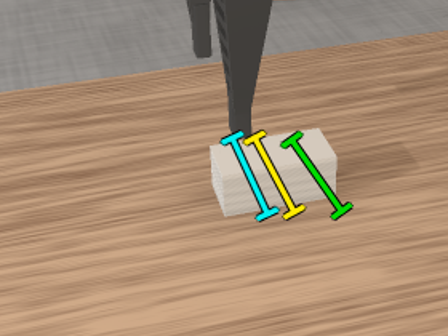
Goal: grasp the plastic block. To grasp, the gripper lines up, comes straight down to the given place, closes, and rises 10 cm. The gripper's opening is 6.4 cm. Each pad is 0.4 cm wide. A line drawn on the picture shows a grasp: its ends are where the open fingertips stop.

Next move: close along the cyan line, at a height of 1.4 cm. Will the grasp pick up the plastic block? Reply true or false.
true
